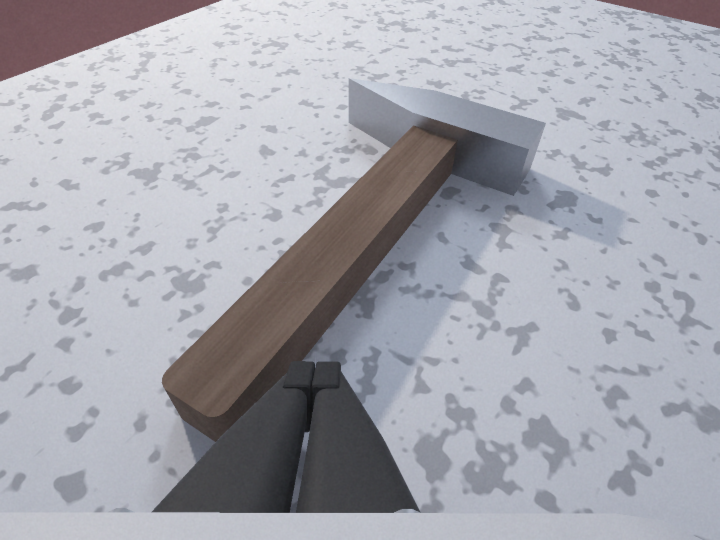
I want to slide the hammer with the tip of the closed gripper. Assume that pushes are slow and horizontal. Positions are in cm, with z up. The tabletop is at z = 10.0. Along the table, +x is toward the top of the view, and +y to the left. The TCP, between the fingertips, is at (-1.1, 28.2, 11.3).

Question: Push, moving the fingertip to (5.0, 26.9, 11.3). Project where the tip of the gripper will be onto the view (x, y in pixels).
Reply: (360, 237)

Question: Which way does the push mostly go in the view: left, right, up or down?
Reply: up

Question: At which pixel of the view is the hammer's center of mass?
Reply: (442, 143)

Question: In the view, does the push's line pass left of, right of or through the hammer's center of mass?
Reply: Left of it

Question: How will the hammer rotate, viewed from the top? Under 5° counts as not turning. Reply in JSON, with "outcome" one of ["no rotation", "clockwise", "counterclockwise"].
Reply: {"outcome": "clockwise"}

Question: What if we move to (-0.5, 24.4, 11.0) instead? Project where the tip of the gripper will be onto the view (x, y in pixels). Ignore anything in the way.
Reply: (443, 370)

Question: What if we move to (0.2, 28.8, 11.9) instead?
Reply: (298, 332)
